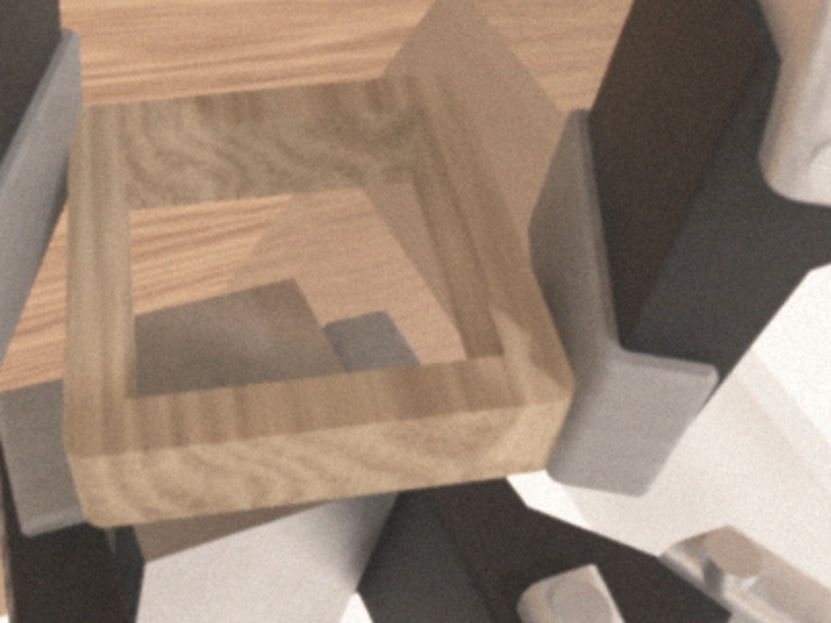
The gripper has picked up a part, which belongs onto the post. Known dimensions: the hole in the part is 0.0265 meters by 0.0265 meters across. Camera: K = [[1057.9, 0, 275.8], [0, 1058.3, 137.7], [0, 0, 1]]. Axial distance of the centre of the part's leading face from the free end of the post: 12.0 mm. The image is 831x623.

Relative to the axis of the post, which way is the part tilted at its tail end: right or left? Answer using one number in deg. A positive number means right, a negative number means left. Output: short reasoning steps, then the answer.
Leading end at (292,309)
10 mm back along its center line: (291,230)
If it were straight, that would be at (313,228)
The difference has a component of 20.8 px left
At about 12.87 px/mm, that's 20.8 / 12.87 = 1.6 mm
Its tail end leans asin(1.6 / 10) = 9° that way, so its leading end points right
=> -9
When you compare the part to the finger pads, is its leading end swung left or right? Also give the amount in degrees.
right, 6°
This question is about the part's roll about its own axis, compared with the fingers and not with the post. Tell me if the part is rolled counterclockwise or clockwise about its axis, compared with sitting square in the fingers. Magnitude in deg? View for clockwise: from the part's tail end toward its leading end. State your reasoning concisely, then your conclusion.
Across its leading end, its midline runs from (84,332) to (493,287)
Square in the fingers, that would run from (91,289) to (501,330)
So it's rolled about 15° counterclockwise
=> counterclockwise, 15°
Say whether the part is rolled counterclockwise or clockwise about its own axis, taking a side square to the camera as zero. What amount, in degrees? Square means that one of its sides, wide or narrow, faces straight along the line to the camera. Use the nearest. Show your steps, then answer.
Across its leading end, its midline runs from (84,332) to (493,287)
Square to the camera, that would run from (86,310) to (499,309)
So it's rolled about 8° counterclockwise
=> counterclockwise, 8°
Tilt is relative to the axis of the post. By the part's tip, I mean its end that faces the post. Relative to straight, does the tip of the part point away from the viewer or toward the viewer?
away
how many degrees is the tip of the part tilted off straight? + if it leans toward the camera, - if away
-4°
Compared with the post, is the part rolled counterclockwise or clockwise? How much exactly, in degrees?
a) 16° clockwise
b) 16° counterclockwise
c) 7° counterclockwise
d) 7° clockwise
a
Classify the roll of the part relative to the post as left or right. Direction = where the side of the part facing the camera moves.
left
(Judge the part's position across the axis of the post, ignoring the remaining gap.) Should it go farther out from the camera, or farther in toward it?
Farther in toward the camera, 2.0 mm.
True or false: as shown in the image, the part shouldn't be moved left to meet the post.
False
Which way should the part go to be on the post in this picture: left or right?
left
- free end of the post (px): (229,402)
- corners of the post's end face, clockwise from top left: (65,331), (294,277), (404,477), (146,563)
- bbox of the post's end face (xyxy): [65, 277, 404, 563]
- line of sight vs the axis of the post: 35°
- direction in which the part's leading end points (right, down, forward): [0.01, 0.73, 0.69]
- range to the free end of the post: 9.8 cm
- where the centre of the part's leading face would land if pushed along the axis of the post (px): (269,393)
